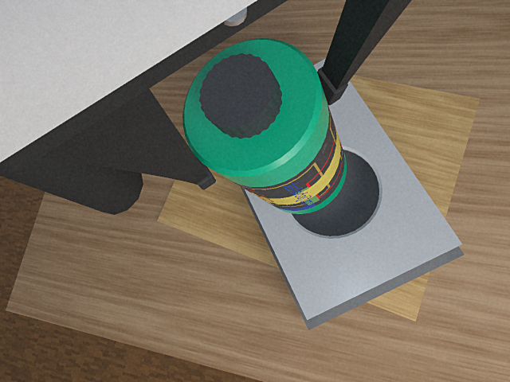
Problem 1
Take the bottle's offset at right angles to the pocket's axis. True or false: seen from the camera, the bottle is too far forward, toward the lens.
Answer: False

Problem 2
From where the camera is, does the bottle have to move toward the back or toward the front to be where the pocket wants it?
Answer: front

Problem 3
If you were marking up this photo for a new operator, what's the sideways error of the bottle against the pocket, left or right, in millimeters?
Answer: Left, 16 mm

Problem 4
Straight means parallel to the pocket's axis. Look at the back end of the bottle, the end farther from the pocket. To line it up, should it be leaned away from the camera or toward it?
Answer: Away

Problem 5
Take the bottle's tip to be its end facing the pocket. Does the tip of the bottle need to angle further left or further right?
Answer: Further left

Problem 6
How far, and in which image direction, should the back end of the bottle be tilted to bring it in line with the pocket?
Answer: 5° to the right
